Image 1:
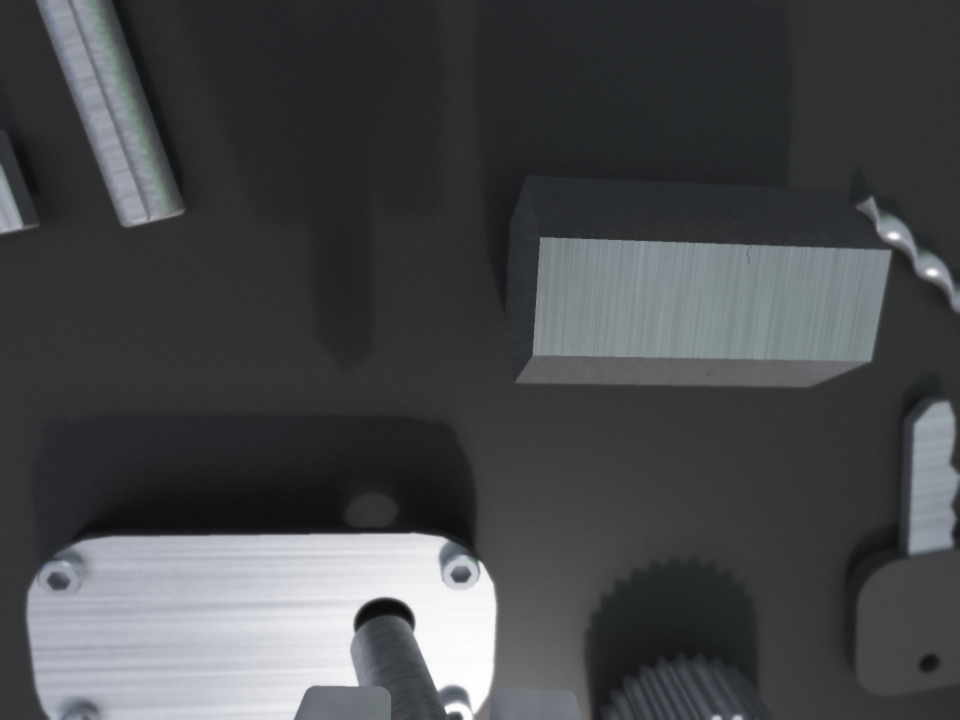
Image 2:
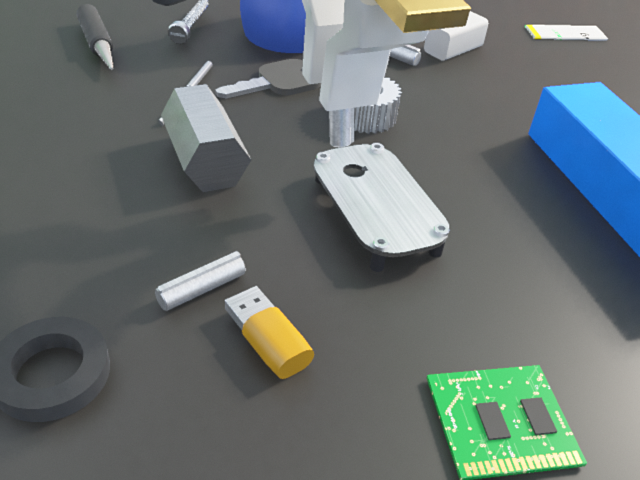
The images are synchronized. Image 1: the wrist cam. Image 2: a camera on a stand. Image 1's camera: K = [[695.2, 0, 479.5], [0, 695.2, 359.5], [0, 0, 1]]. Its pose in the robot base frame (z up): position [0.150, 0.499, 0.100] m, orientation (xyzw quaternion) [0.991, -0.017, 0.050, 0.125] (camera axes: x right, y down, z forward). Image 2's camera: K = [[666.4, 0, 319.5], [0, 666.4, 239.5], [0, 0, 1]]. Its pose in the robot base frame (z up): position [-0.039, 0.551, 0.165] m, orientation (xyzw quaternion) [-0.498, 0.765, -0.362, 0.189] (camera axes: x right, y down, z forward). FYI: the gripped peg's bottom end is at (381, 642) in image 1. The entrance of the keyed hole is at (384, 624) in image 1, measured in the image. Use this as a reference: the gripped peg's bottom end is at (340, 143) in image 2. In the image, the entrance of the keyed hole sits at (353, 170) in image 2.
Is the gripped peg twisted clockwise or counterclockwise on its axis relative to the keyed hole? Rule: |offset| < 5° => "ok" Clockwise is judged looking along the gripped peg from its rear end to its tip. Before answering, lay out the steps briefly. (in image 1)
Across its tip, its midline runs from (353, 647) to (409, 637)
Matched to the keyed hole, that would run from (353, 647) to (409, 637)
So it's rolled about 0°
So: ok
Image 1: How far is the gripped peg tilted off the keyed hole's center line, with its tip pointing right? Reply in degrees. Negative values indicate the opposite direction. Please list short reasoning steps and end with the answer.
Tip at (381, 642)
10 mm back along its center line: (400, 697)
If it were straight, that would be at (378, 700)
The difference has a component of 21.4 px right
At about 9.17 px/mm, that's 21.4 / 9.17 = 2.3 mm
Its rear end leans asin(2.3 / 10) = 13° that way, so its tip points left
So: -13
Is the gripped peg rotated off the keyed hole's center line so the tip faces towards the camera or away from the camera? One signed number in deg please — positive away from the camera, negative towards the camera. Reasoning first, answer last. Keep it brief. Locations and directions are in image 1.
Tip at (381, 642)
10 mm back along its center line: (400, 697)
If it were straight, that would be at (378, 700)
The difference has a component of 1.8 px towards the camera
At about 7.76 px/mm, that's 1.8 / 7.76 = 0.2 mm
Its rear end leans asin(0.2 / 10) = 1° that way, so its tip points away from the camera
So: 1
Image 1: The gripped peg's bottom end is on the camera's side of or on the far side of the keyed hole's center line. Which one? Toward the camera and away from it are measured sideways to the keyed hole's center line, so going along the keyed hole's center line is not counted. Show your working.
Image 1: tip at (381, 642), keyed hole at (384, 624)
Image 2: tip at (340, 143), keyed hole at (353, 170)
Let g be the gap along the axis, d the offset away from image 1's camera, and s the offset to the right in image 1
s ≈ -0.3 mm
In image 1 it looks 2.1 mm out along the axis: 0.57 g + 0.82 d = 2.1
In image 2 it looks 9.4 mm out along the axis: 0.81 g + 0.26 d + 0.52 s = 9.4
Solving: g = 14.1 mm, d = -7.3 mm
So: camera's side
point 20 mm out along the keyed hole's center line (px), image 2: (359, 127)
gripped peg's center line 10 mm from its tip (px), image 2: (339, 118)
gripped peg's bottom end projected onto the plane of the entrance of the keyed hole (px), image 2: (337, 173)
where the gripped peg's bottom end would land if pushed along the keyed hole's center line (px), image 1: (385, 579)
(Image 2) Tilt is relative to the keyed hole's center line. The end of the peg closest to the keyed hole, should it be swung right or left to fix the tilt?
It should be swung left.
